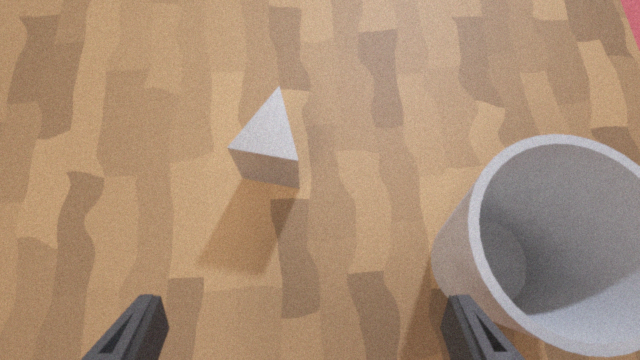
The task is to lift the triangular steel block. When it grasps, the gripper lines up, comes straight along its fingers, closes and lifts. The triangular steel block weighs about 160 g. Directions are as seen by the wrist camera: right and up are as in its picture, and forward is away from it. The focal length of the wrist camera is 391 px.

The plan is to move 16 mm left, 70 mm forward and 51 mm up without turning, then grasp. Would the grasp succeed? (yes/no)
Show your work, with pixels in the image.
Open fingertips: (191, 151) and (362, 153)
Their height above the table: 24 mm
Way in: clear.
The fingers overlap it by 18 mm from their tips.
Width at the pads: 30 mm
Once gripped, the pads press on it head-on.
Weight: about 160 g
Center of mass: (272, 148)
The pads can hold that.
Answer: yes

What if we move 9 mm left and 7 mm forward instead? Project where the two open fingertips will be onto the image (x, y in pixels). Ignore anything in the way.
(145, 303) and (407, 303)

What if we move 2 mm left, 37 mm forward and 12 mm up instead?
(200, 246) and (409, 247)

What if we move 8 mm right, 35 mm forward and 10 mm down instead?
(224, 306) and (435, 306)

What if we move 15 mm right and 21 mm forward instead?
(234, 290) and (467, 290)

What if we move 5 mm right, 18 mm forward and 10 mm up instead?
(201, 263) and (440, 264)

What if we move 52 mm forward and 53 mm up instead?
(215, 141) and (404, 144)

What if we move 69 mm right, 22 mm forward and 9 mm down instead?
(393, 315) and (620, 315)
